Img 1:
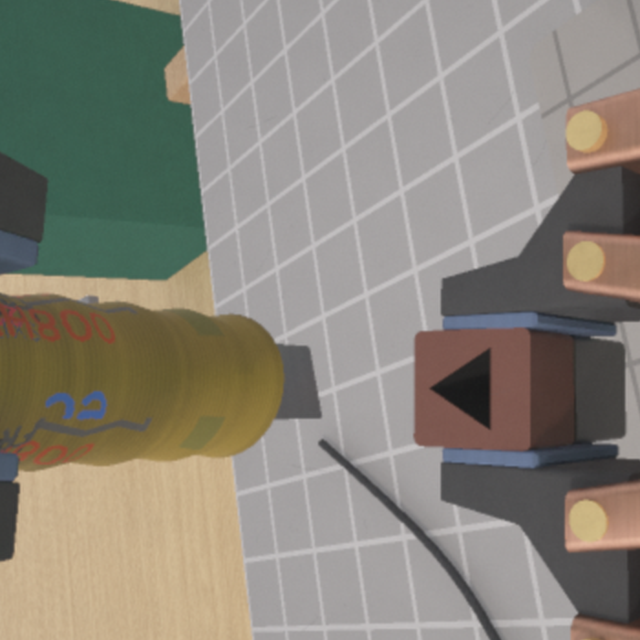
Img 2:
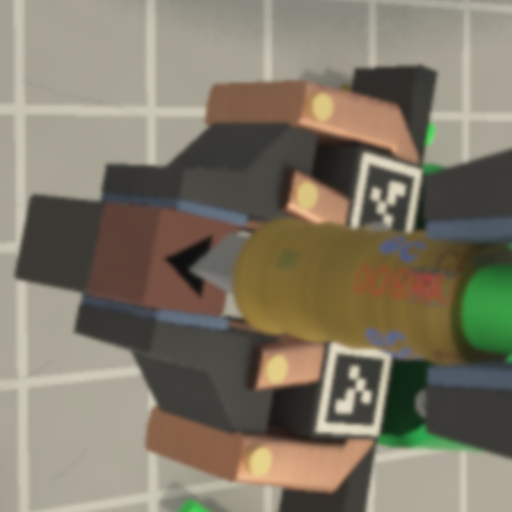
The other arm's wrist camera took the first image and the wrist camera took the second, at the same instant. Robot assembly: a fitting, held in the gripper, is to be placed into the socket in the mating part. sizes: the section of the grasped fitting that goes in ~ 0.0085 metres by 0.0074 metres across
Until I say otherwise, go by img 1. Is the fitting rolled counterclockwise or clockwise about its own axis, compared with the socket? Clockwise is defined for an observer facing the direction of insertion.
Counterclockwise
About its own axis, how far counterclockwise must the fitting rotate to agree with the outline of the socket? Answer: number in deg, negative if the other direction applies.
-14
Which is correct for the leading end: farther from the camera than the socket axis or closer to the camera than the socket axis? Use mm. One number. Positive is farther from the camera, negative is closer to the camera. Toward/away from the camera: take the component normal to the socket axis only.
12.3
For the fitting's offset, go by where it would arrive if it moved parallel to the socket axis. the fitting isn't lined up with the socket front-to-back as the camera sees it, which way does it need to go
forward, toward the camera
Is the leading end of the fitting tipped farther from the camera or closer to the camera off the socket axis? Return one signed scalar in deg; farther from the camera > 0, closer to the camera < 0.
-1
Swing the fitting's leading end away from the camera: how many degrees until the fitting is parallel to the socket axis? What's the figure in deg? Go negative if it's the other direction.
1
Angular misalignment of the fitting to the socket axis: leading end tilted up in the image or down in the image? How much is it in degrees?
0 degrees
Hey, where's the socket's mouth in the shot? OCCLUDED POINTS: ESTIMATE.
(469, 388)
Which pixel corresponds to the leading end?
(301, 387)
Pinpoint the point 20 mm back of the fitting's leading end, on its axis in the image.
(168, 384)
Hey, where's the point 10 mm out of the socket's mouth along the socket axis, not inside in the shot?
(428, 388)
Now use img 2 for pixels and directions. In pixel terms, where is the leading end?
(215, 265)
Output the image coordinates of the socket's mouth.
(193, 263)
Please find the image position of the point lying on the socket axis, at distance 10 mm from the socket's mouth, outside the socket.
(237, 270)
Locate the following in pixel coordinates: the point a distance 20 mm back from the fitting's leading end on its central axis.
(323, 281)
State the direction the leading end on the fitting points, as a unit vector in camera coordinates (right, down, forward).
[-0.75, -0.05, 0.66]
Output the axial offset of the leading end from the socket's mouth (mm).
18.4
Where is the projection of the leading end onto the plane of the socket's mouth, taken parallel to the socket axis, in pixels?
(131, 252)
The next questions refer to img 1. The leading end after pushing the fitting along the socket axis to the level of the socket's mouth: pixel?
(388, 388)
